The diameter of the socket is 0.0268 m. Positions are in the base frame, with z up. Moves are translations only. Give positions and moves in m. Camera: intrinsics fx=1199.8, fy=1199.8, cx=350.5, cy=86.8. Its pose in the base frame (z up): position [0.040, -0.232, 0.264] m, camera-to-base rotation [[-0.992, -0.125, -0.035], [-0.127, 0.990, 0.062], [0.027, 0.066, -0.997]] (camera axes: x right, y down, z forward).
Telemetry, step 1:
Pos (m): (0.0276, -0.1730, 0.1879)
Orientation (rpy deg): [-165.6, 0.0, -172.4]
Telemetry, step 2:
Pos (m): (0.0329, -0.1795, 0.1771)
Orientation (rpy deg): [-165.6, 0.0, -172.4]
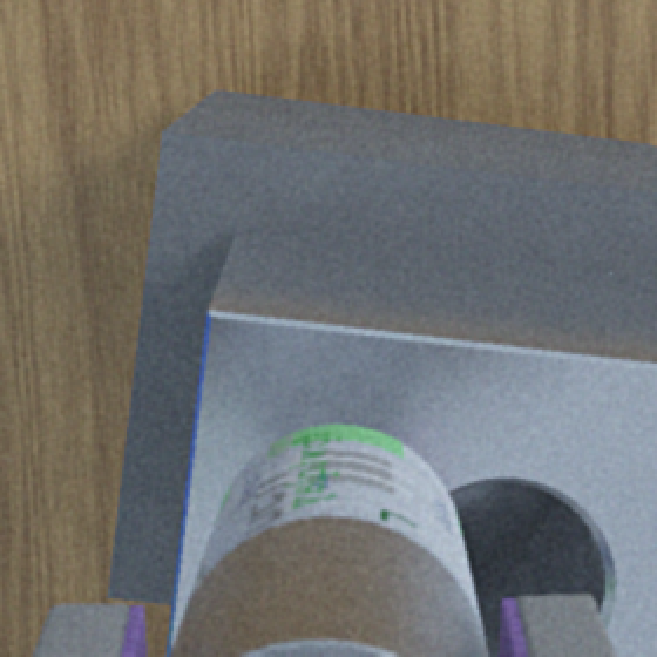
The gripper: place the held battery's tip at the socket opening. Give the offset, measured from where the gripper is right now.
(-0.0235, 0.0143, -0.0251)
